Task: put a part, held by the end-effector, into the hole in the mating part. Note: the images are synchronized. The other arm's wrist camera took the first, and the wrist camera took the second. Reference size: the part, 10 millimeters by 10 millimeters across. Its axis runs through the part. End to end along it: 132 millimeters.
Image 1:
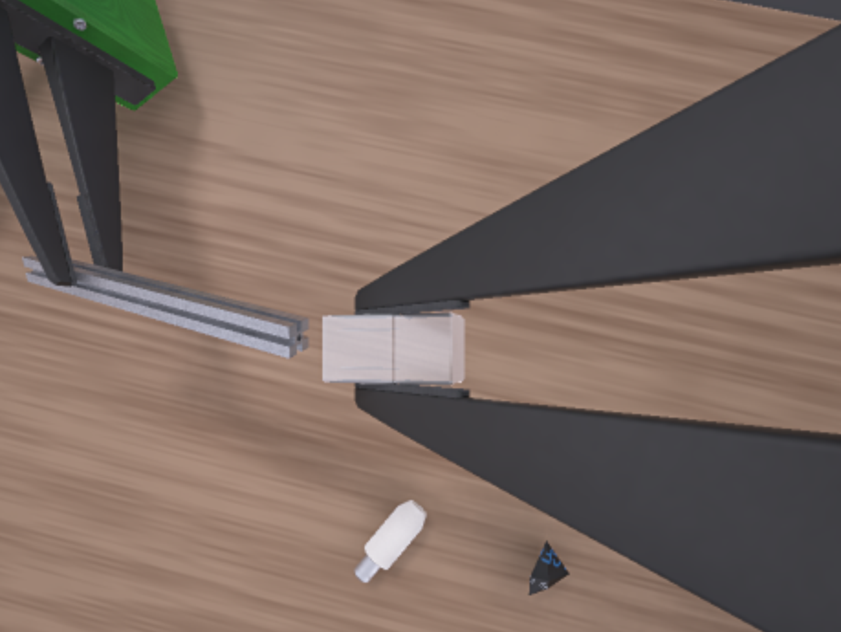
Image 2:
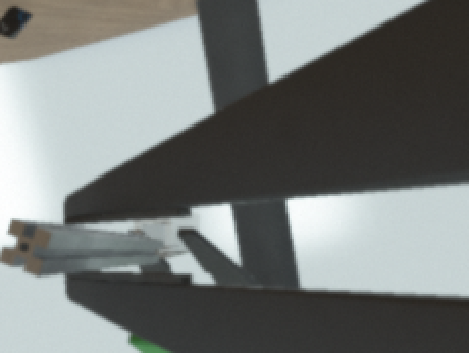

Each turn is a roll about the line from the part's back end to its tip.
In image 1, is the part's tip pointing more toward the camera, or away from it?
Toward

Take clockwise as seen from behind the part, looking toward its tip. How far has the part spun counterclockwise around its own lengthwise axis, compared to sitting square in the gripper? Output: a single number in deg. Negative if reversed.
-20

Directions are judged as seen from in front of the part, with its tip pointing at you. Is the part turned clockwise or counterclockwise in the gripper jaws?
Counterclockwise
